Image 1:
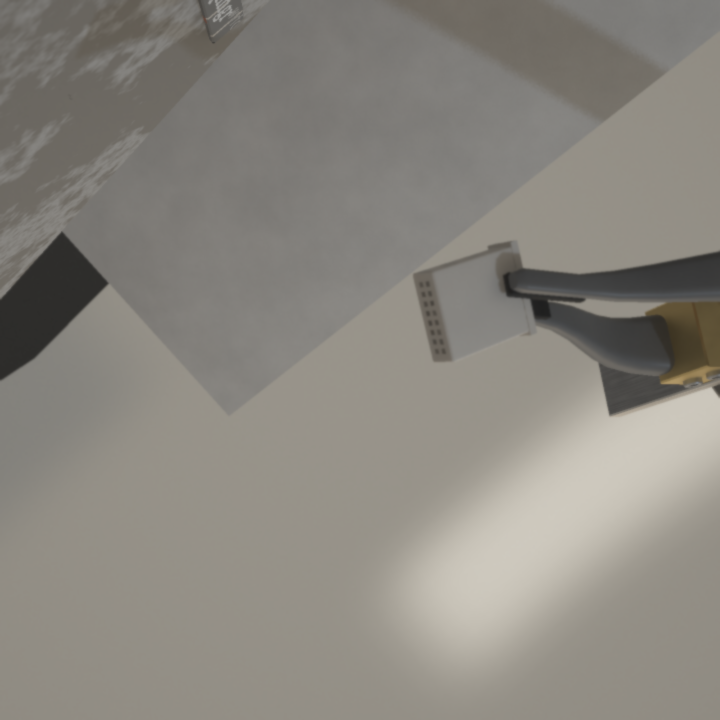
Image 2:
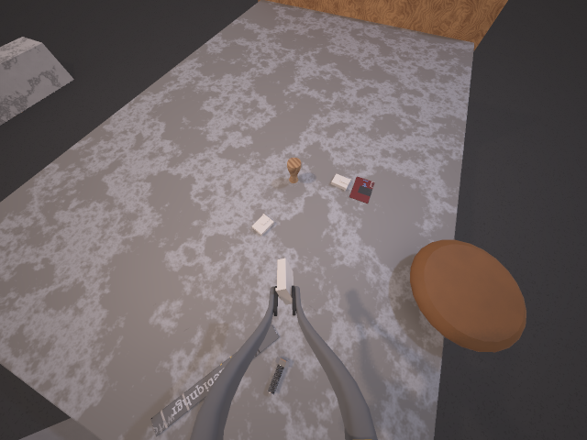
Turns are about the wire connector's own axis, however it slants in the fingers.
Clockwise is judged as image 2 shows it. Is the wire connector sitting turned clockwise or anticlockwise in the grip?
Anticlockwise

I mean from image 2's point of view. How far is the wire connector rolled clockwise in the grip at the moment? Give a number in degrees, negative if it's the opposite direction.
-17

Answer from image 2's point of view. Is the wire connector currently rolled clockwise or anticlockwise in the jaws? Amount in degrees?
17 degrees anticlockwise

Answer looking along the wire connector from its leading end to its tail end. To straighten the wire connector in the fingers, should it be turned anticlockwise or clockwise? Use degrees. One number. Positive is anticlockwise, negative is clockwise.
17
